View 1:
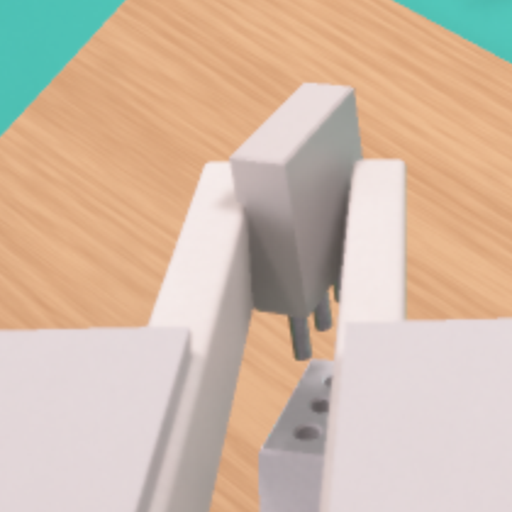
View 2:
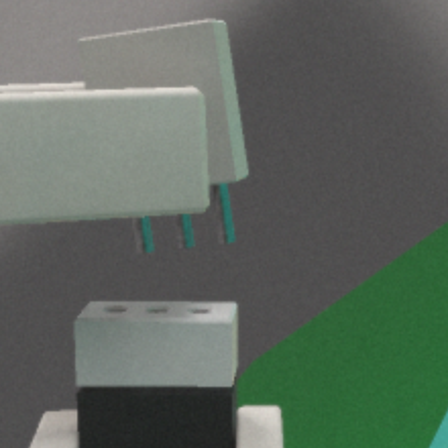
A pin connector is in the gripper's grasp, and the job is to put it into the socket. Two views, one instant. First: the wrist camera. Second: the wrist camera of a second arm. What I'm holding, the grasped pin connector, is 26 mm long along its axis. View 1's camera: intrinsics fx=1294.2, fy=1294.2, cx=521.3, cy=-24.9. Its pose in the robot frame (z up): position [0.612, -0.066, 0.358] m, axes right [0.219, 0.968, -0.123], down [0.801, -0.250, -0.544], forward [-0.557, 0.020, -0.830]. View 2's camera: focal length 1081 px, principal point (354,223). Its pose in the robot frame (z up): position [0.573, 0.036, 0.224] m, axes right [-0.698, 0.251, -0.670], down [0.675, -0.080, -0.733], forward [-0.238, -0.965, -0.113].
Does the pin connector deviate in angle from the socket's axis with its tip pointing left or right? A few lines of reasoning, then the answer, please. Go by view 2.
Tip at (186,247)
20 mm back along its center line: (160,80)
If it were straight, that would be at (184,78)
The difference has a component of 24.1 px left
At about 8.67 px/mm, that's 24.1 / 8.67 = 2.8 mm
Its back end leans asin(2.8 / 20) = 8° that way, so its tip points right
So: right
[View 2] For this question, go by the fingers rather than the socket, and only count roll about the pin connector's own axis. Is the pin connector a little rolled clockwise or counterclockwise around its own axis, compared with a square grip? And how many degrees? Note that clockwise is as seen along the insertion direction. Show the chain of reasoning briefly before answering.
Across its tip, its midline runs from (138,252) to (234,241)
Square in the fingers, that would run from (136,255) to (235,238)
So it's rolled about 22° clockwise
So: clockwise, 22°
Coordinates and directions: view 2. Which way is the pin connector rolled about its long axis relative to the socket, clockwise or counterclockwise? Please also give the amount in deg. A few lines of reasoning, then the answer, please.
Across its tip, its midline runs from (138,252) to (234,241)
Matched to the socket, that would run from (136,253) to (236,240)
So it's rolled about 9° clockwise
So: clockwise, 9°
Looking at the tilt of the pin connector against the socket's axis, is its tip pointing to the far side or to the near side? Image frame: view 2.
near side
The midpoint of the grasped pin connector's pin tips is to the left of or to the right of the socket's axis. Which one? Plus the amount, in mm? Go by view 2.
right, 3.4 mm
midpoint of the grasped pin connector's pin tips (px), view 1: (323,325)
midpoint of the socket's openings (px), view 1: (322,404)
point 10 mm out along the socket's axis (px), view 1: (321,321)
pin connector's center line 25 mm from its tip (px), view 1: (295,126)
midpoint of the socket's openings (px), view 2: (158,309)
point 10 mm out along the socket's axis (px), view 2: (156,228)
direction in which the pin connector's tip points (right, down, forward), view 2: [0.13, 0.98, 0.13]
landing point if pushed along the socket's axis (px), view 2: (187,308)
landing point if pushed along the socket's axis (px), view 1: (324,386)
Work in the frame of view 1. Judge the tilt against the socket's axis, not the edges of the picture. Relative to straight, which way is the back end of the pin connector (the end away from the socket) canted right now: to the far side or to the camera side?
Camera side
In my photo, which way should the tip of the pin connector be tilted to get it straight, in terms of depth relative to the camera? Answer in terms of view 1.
Toward the camera
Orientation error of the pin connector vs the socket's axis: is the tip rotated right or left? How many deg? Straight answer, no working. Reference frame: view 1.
right, 6°
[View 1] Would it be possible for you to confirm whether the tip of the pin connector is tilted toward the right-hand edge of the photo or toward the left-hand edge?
It is tilted toward the right-hand edge.
